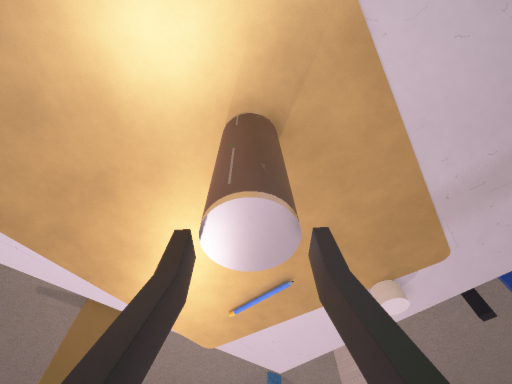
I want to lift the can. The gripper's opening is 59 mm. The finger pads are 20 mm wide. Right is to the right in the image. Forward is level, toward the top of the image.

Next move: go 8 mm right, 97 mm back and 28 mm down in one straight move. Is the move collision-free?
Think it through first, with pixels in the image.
Path of the gripper's tip: [252, 243] to [262, 303]
Height above the table: 138 mm to 110 mm
Nothing is in the way.
Answer: Yes
